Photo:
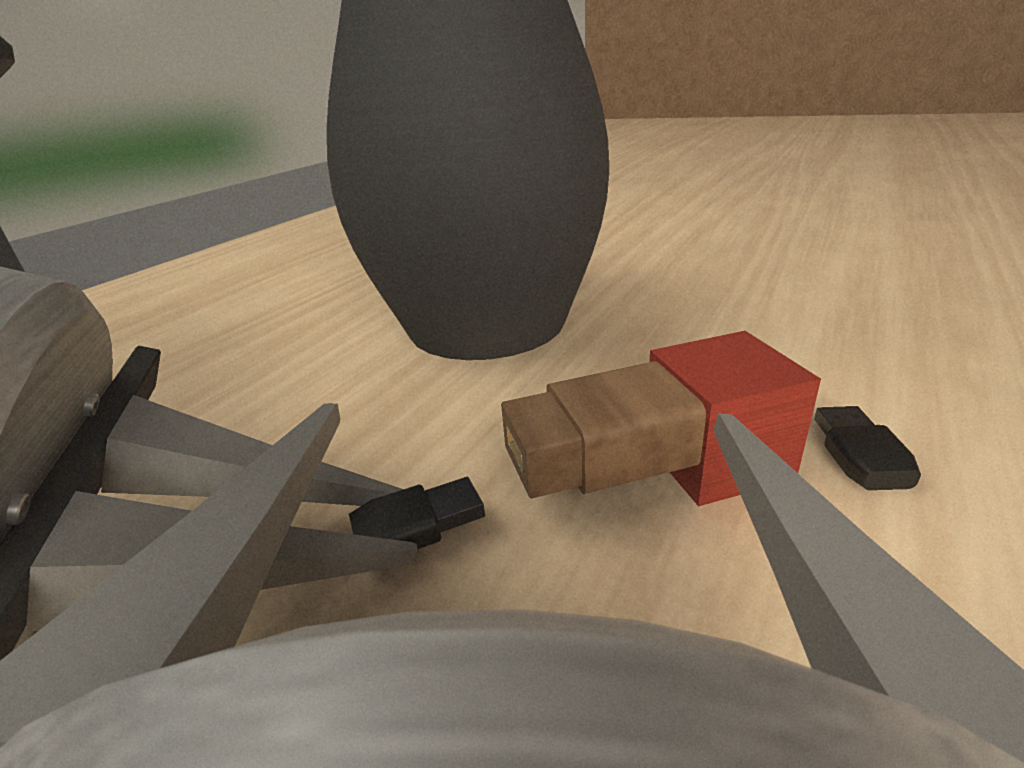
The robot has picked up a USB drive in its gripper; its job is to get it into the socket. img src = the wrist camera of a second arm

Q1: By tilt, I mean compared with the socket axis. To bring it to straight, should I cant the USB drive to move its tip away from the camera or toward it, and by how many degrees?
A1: Tip toward the camera, 5°
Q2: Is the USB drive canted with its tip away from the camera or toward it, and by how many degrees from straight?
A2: Tip away from the camera, 5°
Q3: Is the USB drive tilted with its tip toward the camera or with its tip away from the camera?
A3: It's tilted 5° with its tip away from the camera.
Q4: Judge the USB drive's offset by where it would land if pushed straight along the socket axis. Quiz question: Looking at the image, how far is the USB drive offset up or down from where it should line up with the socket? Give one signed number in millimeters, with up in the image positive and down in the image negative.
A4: -9 mm
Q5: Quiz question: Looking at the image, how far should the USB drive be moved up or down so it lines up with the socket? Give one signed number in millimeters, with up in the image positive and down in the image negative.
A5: +9 mm
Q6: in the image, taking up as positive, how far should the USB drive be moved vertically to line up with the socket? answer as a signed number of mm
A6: +9 mm
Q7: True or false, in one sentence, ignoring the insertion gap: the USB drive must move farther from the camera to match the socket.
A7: False, it must not move farther from the camera.
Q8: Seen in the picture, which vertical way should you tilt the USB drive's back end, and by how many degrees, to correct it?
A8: Up, 5°
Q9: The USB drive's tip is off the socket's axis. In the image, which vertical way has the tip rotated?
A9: Up
